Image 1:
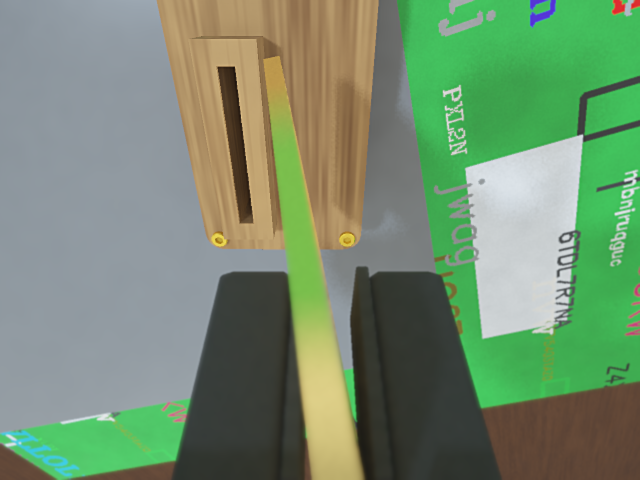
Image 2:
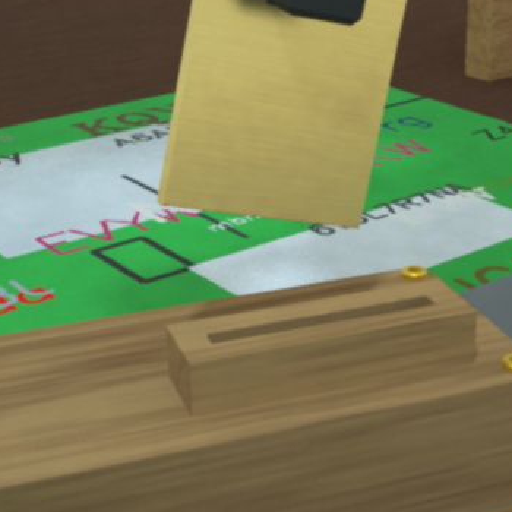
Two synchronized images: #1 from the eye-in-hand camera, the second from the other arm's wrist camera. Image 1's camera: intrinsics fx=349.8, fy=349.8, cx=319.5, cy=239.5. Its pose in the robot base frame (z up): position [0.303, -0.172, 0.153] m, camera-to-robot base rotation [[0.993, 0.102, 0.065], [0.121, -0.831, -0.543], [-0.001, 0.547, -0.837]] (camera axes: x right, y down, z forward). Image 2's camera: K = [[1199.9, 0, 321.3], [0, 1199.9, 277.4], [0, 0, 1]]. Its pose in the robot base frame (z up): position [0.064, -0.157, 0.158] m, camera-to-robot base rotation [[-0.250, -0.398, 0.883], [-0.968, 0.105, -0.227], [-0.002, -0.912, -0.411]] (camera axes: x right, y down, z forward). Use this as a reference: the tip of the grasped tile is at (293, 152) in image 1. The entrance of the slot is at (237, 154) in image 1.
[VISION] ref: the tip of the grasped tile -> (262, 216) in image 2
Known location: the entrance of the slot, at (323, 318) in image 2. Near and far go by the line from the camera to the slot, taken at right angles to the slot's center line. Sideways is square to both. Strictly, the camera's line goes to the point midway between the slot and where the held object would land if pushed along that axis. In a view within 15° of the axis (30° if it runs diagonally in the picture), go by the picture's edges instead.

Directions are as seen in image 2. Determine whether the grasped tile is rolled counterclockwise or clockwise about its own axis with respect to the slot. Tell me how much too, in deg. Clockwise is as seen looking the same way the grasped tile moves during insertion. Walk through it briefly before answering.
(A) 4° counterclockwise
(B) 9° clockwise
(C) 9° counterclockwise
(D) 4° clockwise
Across its tip, its midline runs from (159, 204) to (354, 227)
Matched to the slot, that would run from (153, 200) to (362, 230)
So it's rolled about 9° counterclockwise
So: C
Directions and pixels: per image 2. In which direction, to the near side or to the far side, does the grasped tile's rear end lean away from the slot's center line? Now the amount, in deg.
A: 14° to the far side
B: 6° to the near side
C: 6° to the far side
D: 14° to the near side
A
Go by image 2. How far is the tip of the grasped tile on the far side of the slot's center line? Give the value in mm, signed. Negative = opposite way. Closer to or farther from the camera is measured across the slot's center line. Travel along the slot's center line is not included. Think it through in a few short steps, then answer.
Image 2: tip at (262, 216), slot at (323, 318)
Image 1: tip at (293, 152), slot at (237, 154)
Let g be the gap along the axis, d the offset away from image 2's camera, and s the offset to the right in image 2
s ≈ -12.6 mm
In image 2 it looks 21.9 mm out along the axis: 0.9 g + 0.44 d + 0.01 s = 21.9
In image 1 it looks 11.6 mm across the axis (right is positive): 0.97 d + 0.25 s = 11.6
Solving: g = 17.0 mm, d = 15.2 mm
So: 15.2
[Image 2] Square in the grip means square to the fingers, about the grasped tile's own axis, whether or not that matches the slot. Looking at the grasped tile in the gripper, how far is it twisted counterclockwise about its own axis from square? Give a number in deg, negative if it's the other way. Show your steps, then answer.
Across its tip, its midline runs from (159, 204) to (354, 227)
Square in the fingers, that would run from (154, 201) to (361, 230)
So it's rolled about 7° counterclockwise
So: 7
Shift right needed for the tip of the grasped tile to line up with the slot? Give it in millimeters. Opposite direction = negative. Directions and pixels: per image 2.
12.6
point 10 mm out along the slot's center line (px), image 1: (230, 166)
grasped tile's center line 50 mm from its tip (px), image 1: (323, 326)
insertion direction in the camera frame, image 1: [0.00, -0.55, 0.84]
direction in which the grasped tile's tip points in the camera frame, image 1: [-0.15, -0.75, 0.65]
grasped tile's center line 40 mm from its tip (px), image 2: (298, 29)
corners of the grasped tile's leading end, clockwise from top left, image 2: (156, 202), (350, 225), (359, 228), (163, 205)
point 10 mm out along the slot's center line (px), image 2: (323, 274)
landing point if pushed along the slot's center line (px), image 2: (264, 288)
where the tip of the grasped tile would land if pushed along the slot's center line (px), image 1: (296, 133)
